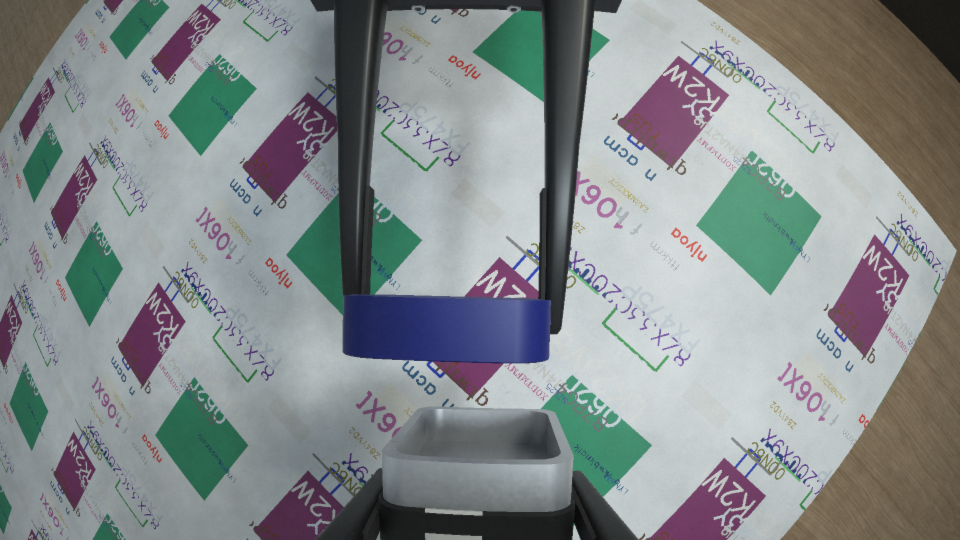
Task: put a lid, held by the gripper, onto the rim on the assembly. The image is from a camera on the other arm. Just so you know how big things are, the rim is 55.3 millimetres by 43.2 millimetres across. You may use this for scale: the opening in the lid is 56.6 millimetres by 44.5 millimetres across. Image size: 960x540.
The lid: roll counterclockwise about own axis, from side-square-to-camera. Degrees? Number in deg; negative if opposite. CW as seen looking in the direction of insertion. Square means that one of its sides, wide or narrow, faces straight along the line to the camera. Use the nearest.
-4
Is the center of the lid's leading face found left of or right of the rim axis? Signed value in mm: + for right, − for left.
-8.7
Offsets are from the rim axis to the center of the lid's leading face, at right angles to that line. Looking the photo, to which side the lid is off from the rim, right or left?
Left
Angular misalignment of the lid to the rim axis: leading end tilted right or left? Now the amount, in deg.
0°
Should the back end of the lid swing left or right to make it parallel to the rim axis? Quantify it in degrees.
0°
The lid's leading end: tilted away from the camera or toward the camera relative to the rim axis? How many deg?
Away, 1°
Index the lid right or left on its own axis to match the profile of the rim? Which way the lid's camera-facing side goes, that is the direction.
Left
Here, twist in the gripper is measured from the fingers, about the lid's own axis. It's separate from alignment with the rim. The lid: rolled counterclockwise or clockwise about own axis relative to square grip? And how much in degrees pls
0°
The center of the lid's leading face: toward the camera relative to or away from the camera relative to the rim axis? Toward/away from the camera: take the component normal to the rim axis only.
Away
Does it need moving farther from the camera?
No.
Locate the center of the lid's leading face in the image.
(451, 346)
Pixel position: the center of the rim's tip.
(482, 430)
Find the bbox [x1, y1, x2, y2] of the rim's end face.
[375, 405, 577, 464]
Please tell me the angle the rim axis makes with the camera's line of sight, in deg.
75°
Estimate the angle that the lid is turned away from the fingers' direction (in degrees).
0°
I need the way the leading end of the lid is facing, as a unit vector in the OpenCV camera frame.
[-0.02, 1.00, -0.05]
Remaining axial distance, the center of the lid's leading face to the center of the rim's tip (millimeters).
21.9 mm
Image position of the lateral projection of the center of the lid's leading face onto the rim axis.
(483, 349)
